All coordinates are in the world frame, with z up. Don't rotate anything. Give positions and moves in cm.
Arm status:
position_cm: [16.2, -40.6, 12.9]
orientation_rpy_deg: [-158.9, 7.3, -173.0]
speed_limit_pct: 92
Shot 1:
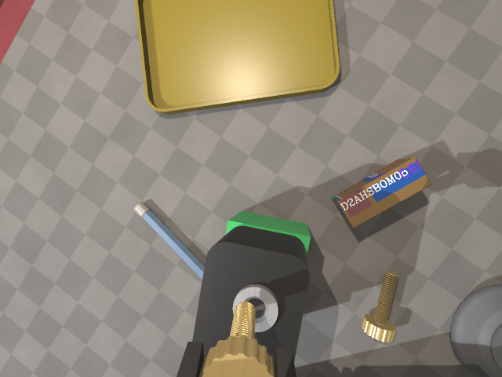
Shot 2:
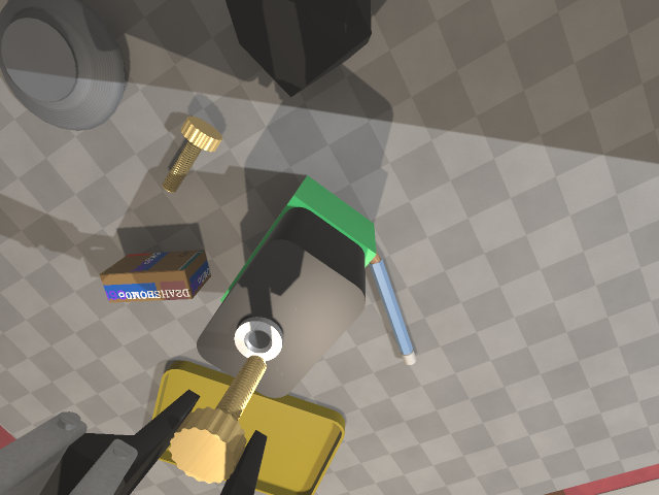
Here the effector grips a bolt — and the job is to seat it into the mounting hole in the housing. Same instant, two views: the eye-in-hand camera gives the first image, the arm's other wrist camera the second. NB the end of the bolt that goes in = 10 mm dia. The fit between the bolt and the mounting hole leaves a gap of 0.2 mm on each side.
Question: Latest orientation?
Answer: [-158.9, 7.3, -173.0]

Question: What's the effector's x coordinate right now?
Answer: 16.2 cm

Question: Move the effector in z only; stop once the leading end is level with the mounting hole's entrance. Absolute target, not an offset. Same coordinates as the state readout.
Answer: [16.2, -40.6, 11.9]

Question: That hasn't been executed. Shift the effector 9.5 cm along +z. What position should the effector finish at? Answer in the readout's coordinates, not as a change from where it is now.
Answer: [16.2, -40.6, 22.4]
